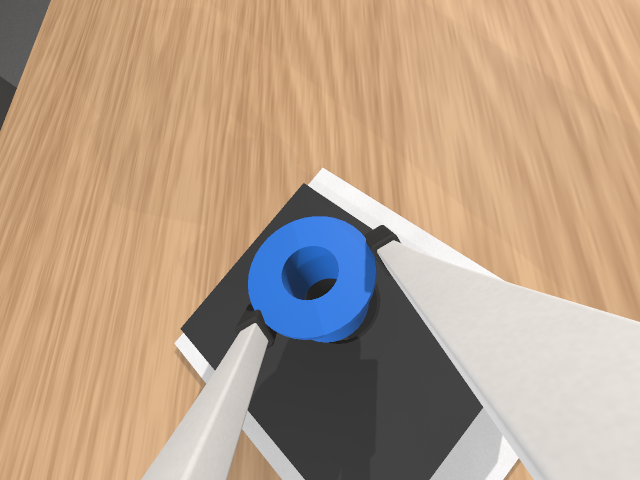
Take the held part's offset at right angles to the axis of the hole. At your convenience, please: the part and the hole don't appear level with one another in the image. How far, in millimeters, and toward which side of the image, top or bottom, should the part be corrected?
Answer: Toward the top, 3 mm
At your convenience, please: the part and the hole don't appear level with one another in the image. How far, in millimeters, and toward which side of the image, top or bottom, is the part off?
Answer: Toward the bottom, 3 mm
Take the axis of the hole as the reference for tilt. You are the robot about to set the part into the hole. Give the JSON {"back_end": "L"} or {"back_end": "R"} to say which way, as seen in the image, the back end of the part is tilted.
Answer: {"back_end": "R"}
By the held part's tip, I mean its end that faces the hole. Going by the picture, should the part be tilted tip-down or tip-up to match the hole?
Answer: tip-up
